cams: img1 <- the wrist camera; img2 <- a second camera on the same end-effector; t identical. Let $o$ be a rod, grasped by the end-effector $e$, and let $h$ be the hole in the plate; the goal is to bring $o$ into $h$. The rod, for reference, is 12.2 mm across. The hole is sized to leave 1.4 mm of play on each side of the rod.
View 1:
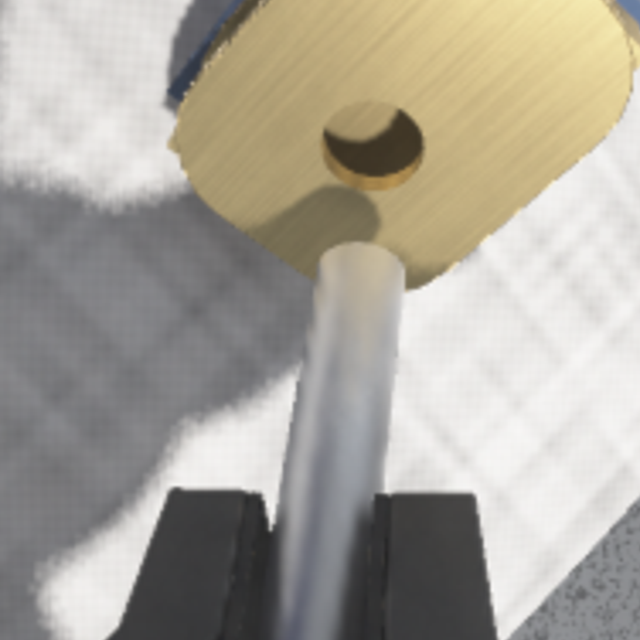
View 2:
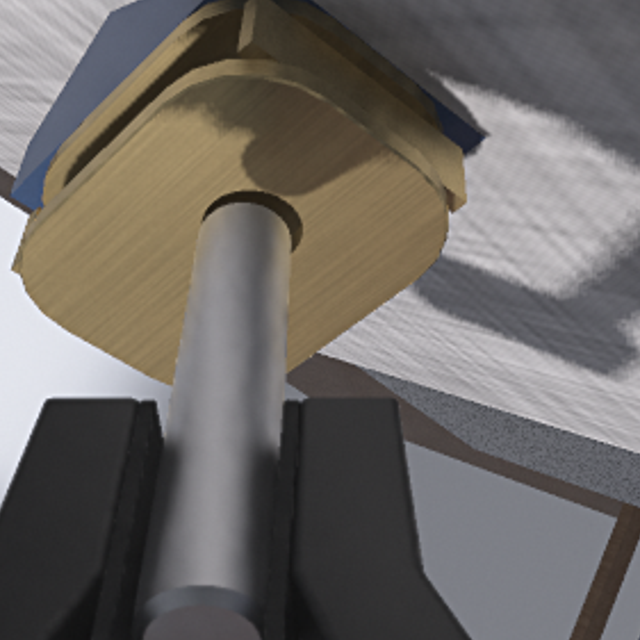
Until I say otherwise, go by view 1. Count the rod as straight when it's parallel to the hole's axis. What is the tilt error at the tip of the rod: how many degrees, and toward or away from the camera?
11° toward the camera
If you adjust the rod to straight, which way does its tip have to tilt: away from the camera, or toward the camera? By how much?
Away from the camera, 11 degrees
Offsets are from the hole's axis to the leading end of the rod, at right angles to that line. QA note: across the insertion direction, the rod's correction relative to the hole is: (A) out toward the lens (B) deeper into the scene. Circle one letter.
A
